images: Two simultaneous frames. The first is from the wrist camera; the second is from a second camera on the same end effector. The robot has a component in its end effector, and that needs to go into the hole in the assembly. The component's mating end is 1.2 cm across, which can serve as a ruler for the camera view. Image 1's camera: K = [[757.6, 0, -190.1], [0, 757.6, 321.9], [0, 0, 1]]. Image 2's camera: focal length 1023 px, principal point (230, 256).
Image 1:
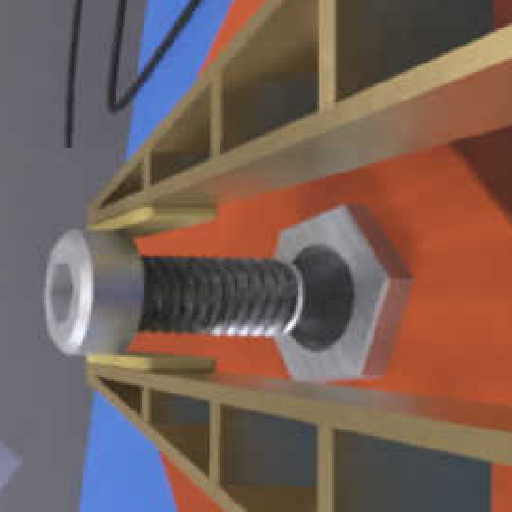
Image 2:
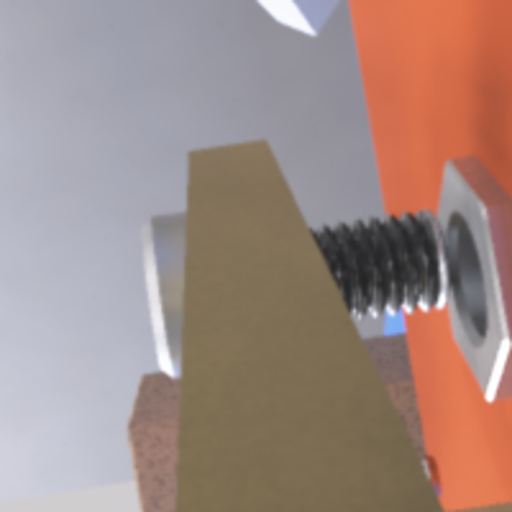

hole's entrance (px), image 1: (315, 297)
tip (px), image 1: (281, 297)
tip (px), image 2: (436, 258)
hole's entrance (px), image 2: (465, 279)
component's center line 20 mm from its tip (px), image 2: (264, 282)
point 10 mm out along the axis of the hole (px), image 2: (377, 294)
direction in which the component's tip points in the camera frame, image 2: [0.99, -0.14, 0.03]
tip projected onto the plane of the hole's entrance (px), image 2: (454, 255)
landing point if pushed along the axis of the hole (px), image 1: (294, 297)

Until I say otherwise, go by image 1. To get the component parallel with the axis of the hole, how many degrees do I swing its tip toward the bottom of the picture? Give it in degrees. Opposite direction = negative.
-1.3

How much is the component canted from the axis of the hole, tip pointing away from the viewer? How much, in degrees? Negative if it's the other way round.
-0.2

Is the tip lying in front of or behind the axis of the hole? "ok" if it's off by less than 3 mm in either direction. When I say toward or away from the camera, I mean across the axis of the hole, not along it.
behind

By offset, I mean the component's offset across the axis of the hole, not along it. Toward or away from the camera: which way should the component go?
Toward the camera

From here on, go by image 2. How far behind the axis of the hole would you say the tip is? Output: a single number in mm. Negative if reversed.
4
